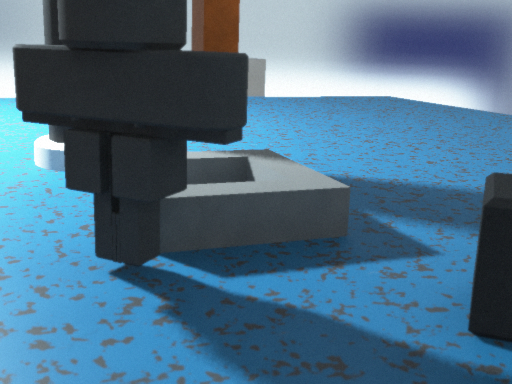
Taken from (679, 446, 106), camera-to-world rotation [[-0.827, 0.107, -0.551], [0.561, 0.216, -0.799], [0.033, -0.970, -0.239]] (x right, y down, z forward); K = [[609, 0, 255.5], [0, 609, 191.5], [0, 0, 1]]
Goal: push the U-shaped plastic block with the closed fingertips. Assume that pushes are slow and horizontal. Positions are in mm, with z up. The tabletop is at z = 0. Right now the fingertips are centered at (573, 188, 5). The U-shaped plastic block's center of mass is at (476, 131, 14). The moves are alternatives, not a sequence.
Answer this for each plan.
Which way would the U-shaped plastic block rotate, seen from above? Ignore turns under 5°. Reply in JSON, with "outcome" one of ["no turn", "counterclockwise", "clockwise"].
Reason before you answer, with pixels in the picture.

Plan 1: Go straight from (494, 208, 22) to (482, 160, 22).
Center of mass: (237, 190)
Path: (289, 212) to (255, 189)
The line of the push goes through the center of mass.
That leaves almost no lever to turn it.
Answer: {"outcome": "no turn"}

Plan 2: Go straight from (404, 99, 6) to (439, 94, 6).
Center of mass: (237, 190)
Path: (295, 181) to (252, 184)
Looking along the push, its line passes 42 mm right of the center of mass.
Pushing on the right turns it counterclockwise.
Answer: {"outcome": "counterclockwise"}

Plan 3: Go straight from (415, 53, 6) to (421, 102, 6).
Center of mass: (237, 190)
Path: (248, 170) to (279, 184)
Looking along the push, its line passes 51 mm left of the center of mass.
Pushing on the left turns it clockwise.
Answer: {"outcome": "clockwise"}
